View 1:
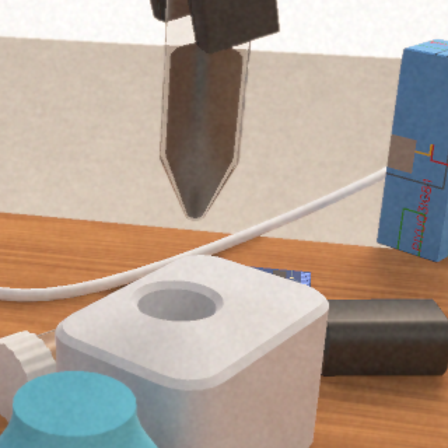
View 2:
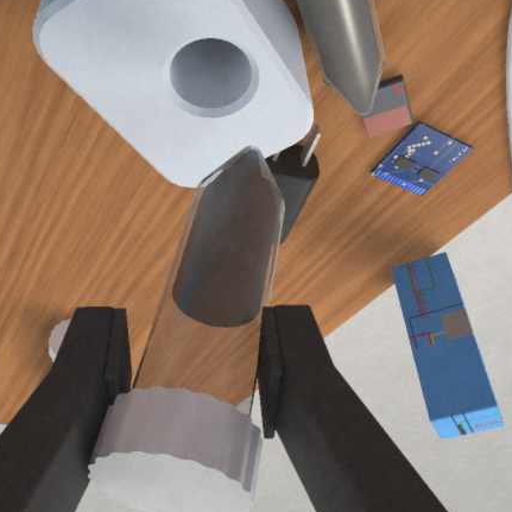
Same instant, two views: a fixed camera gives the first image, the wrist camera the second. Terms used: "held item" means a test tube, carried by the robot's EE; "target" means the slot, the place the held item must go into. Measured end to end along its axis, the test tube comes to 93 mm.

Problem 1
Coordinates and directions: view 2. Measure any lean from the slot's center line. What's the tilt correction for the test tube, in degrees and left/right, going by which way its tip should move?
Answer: 12° left
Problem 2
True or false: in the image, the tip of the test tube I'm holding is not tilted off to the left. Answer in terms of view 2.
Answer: True
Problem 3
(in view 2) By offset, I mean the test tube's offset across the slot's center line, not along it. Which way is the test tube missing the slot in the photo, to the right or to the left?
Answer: It's missing it to the right.
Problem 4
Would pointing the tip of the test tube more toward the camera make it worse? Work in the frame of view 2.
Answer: No
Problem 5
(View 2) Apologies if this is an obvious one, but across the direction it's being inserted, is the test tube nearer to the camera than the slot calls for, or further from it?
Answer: further
